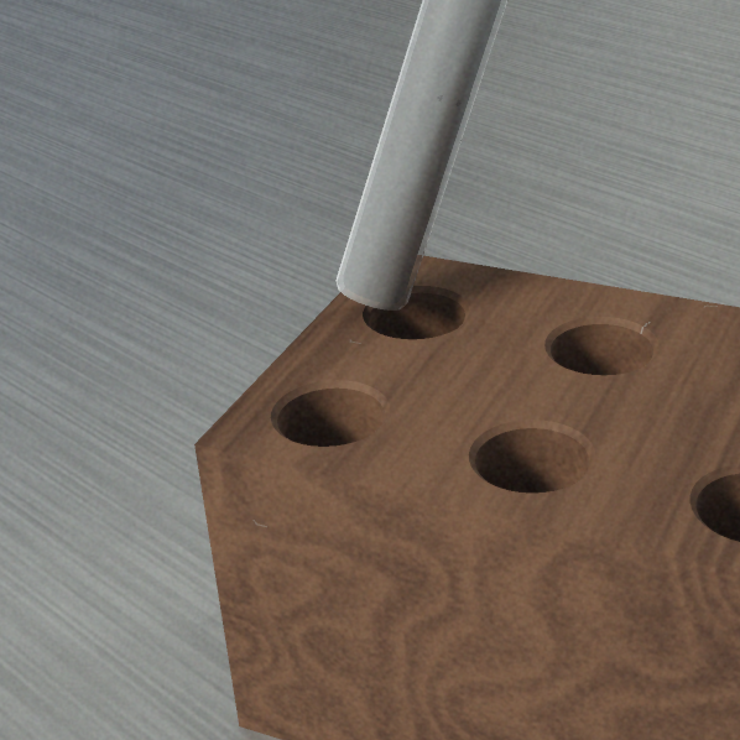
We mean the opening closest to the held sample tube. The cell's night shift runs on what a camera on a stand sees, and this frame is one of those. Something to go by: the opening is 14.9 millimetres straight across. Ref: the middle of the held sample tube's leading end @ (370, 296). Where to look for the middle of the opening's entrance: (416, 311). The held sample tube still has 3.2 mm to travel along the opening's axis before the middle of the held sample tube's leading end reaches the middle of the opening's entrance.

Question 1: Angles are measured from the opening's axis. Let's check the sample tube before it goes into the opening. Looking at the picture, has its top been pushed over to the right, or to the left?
Right

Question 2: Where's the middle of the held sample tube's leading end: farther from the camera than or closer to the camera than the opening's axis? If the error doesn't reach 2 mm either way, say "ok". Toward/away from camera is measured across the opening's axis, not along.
ok

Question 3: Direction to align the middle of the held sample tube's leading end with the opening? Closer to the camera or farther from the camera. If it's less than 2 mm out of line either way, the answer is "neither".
neither

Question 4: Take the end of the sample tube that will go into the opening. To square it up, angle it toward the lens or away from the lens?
Away from the lens

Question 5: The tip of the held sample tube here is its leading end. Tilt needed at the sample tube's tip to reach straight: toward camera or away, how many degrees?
Away, 13°
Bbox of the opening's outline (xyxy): [368, 288, 465, 336]
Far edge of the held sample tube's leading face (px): (367, 286)
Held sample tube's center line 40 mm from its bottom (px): (453, 38)
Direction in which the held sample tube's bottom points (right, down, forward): [-0.30, 0.89, 0.35]
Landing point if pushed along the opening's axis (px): (371, 315)
